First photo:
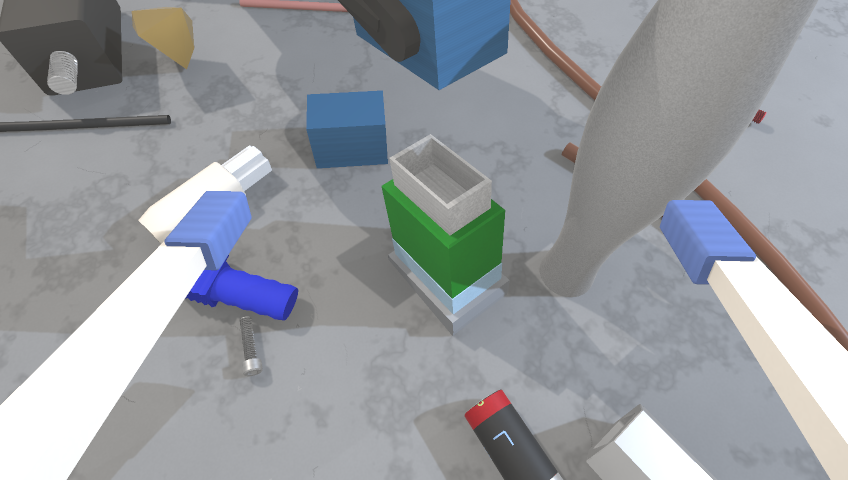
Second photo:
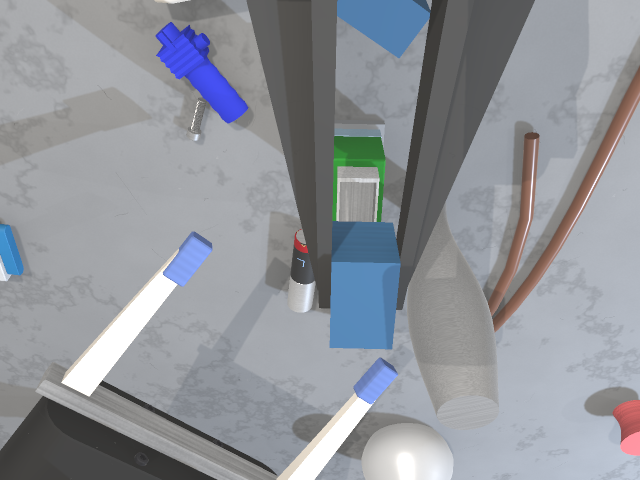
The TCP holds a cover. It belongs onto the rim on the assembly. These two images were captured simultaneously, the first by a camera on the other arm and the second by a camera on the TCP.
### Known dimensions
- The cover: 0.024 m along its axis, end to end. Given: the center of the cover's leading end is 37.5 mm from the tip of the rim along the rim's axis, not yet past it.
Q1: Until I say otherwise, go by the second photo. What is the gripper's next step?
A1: It's lined up and straight, so slide it straight on.

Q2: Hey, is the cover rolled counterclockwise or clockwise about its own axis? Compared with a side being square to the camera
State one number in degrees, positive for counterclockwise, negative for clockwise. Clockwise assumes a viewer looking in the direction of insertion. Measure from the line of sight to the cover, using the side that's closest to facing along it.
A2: -5.8

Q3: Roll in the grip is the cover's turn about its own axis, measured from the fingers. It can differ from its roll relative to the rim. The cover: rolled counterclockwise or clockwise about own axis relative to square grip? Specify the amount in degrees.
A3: 0.0°

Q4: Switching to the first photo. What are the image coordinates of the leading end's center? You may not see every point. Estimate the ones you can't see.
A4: [428, 44]

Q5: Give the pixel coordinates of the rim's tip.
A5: [438, 168]

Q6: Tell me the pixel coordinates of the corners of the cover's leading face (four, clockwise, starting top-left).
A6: [356, 36], [420, 6], [507, 54], [438, 91]

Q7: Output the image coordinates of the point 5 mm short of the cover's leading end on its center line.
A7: [426, 22]

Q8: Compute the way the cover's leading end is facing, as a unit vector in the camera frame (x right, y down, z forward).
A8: [0.08, 0.62, 0.78]

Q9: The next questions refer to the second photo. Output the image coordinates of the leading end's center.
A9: [360, 262]

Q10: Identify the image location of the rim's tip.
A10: [356, 210]

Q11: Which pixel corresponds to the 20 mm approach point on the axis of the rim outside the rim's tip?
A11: [358, 236]

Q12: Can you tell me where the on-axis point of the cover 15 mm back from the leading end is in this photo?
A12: [362, 289]

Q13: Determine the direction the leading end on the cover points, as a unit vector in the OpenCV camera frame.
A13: [0.02, -0.50, 0.86]

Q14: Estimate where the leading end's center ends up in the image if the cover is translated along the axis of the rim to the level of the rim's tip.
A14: [356, 210]

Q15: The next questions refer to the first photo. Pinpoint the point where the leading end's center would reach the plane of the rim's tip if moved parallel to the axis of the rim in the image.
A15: [438, 168]
